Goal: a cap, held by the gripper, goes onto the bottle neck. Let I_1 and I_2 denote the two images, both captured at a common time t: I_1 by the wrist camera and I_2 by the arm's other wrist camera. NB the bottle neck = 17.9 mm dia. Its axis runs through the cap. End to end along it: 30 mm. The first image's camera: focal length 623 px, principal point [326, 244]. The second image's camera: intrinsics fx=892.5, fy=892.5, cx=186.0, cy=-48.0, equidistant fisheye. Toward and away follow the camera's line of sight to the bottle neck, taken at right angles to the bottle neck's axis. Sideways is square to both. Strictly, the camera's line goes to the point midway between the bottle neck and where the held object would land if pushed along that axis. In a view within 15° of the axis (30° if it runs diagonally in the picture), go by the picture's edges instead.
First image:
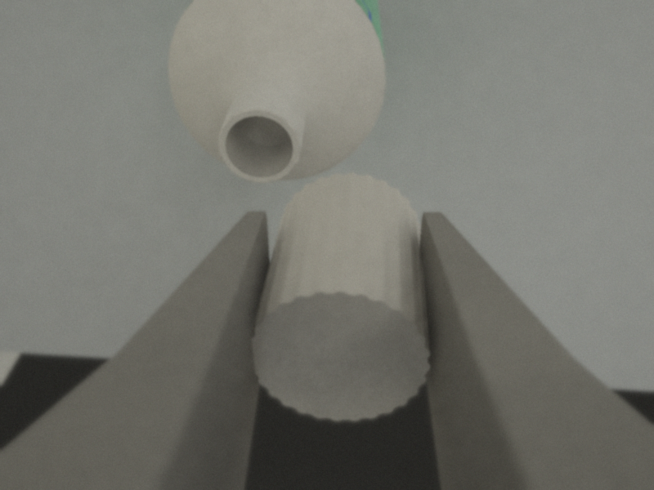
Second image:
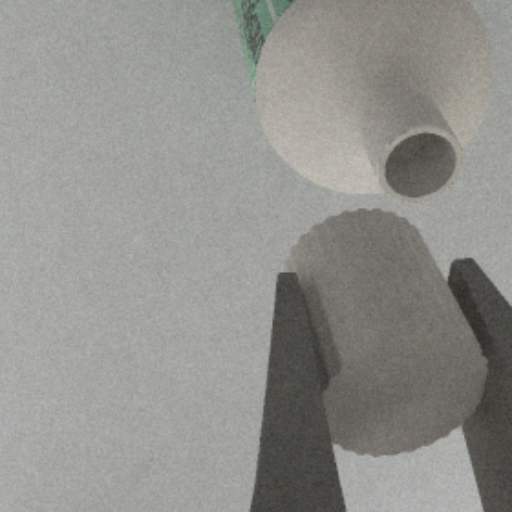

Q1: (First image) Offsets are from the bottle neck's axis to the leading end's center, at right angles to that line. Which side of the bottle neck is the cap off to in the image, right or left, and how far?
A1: Right, 19.6 mm
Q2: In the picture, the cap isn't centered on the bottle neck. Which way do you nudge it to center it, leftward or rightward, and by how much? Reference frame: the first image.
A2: Leftward, 19.6 mm
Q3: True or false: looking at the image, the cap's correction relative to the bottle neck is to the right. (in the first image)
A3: False
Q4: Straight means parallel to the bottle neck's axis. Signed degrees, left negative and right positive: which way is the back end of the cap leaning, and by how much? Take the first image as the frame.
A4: -3°
